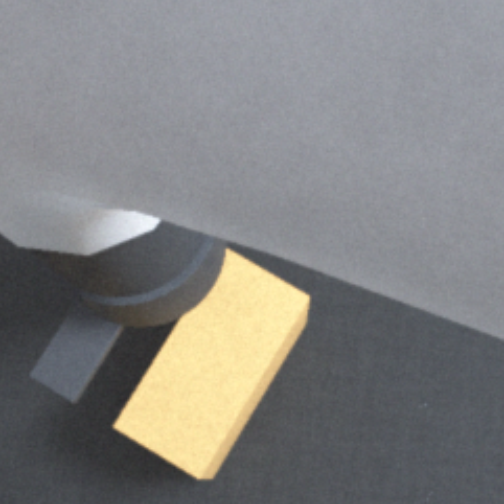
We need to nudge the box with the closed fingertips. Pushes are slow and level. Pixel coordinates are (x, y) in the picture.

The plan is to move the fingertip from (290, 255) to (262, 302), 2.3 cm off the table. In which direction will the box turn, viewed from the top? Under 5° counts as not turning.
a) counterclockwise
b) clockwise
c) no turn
c
